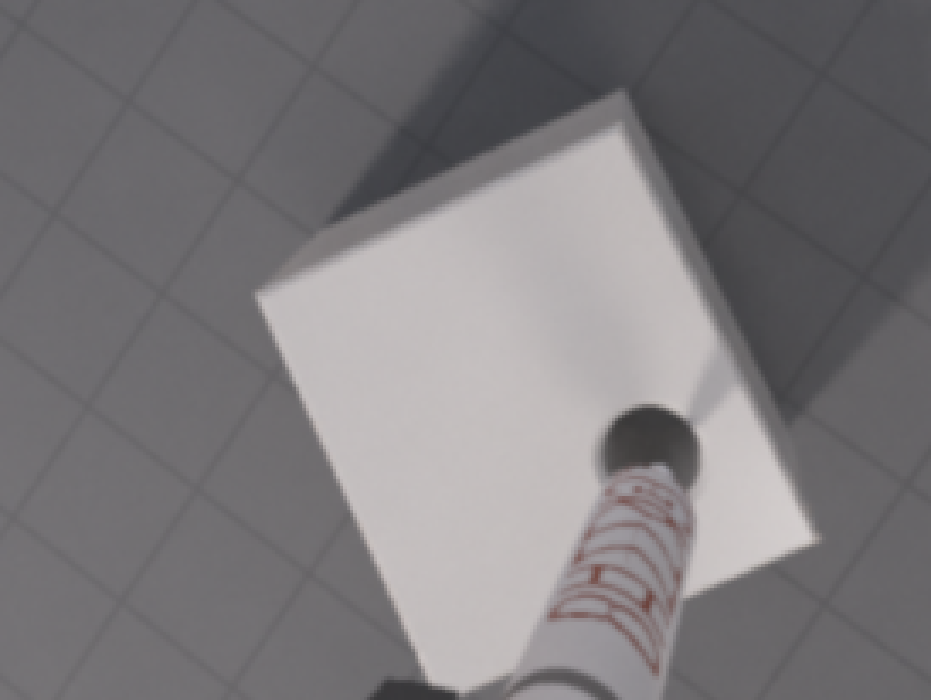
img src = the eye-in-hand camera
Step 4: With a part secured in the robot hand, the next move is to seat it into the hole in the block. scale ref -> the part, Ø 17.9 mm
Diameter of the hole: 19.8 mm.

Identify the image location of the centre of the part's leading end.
x=663, y=468
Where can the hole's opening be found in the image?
x=651, y=458
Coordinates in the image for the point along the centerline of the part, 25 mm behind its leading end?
x=646, y=516
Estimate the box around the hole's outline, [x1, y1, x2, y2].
[601, 407, 702, 510]
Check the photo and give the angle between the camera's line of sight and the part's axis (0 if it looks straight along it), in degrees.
19°
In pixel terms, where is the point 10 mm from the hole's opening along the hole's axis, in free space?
x=652, y=482
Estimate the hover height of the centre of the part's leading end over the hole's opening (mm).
3.1 mm
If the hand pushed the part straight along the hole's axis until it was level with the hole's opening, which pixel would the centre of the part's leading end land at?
x=662, y=460
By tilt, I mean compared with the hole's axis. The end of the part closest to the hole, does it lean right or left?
It leans right.
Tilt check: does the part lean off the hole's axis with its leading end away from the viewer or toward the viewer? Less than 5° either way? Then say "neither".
away
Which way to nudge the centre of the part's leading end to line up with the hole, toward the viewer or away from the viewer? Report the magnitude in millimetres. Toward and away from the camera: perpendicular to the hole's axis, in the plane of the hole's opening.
toward, 0.4 mm
